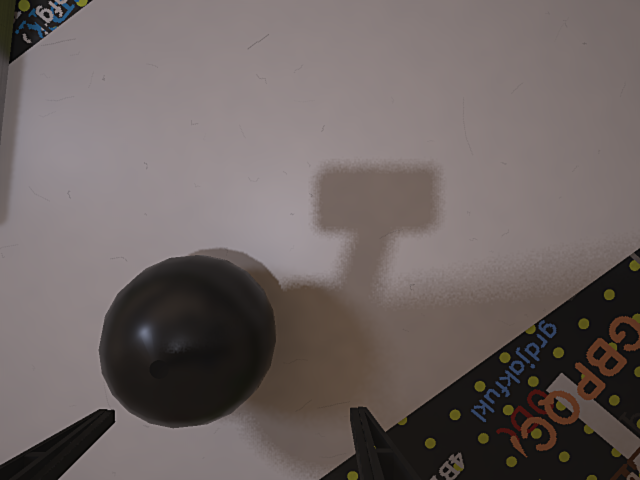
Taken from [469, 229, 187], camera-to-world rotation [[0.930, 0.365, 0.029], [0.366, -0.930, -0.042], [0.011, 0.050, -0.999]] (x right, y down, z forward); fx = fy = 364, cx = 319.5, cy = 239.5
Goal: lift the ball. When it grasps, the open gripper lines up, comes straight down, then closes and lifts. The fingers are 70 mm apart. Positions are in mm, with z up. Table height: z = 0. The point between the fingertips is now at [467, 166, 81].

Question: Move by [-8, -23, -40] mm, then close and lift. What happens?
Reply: A finger catches its edge, and pushes it aside.

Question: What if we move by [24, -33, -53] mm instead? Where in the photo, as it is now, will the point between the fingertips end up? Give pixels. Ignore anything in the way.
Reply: [283, 437]

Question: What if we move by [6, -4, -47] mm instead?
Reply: [268, 368]

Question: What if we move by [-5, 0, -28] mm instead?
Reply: [238, 370]

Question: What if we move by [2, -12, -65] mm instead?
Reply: [259, 366]

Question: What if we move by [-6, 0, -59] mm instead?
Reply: [249, 341]

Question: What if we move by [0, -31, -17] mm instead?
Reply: [213, 468]

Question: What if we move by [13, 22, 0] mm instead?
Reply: [301, 361]
